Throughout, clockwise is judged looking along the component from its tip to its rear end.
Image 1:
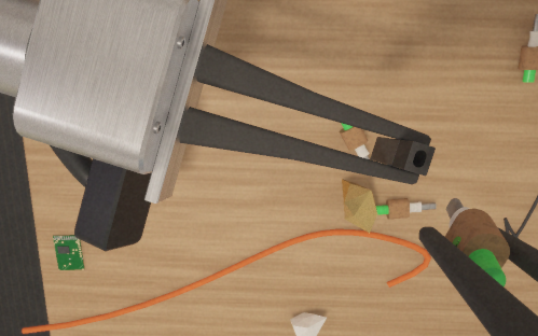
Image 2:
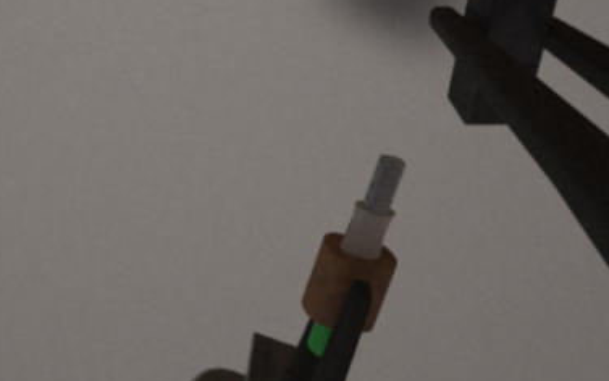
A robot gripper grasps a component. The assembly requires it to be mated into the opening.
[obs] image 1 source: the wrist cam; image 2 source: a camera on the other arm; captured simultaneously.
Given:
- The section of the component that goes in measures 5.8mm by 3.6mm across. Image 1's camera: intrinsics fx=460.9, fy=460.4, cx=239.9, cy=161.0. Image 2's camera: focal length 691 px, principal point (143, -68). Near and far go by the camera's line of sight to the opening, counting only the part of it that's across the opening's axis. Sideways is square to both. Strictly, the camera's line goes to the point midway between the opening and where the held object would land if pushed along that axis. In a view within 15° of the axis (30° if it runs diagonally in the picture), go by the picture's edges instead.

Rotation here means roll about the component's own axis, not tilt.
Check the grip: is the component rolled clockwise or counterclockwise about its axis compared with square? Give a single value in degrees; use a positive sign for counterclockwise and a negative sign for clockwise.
+20
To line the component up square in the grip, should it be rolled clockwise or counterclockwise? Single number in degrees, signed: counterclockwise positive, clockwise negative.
-20
